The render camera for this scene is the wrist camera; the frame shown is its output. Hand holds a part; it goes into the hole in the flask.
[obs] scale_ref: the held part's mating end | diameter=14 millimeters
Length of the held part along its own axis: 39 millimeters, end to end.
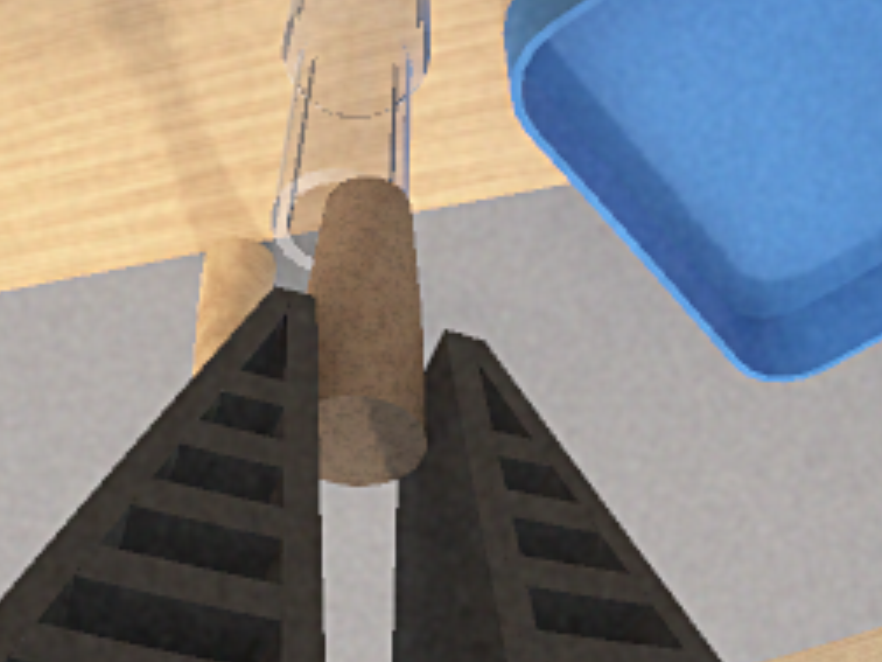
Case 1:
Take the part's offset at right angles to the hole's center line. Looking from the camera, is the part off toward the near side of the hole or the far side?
Near side
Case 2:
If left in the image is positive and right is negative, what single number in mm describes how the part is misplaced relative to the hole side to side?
-4 mm
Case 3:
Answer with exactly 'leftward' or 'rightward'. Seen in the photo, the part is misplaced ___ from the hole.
rightward
